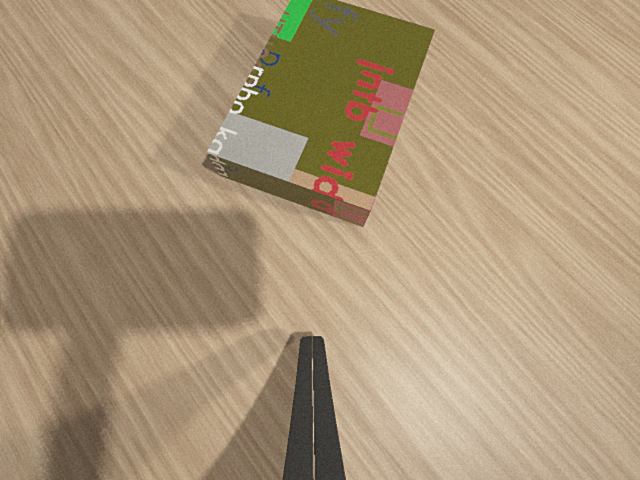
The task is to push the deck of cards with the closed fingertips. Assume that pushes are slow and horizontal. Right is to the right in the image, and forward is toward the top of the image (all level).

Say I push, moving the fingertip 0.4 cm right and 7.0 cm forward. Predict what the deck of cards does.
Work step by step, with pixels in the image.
The push goes from (312, 339) to (323, 146).
In the image, it goes mostly up.
The center of mass is at (328, 102).
The push's line passes through the center of mass.
Pushing up, through the center of mass, slides it with almost no turn.
Answer: It slides along with almost no turn.

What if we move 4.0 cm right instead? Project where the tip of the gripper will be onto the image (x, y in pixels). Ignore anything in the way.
(438, 339)
